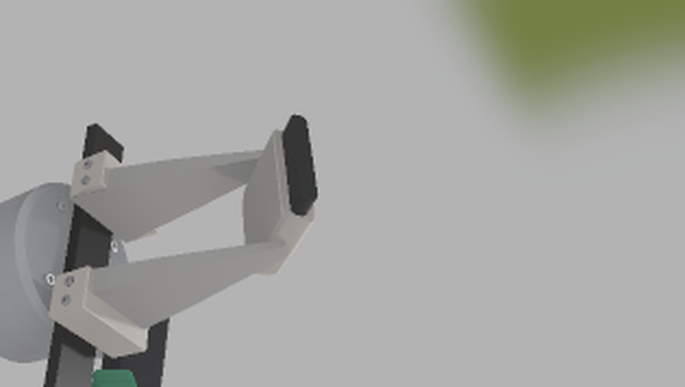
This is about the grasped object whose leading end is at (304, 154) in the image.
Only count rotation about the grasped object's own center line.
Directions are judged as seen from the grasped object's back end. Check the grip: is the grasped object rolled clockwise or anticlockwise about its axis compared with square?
clockwise
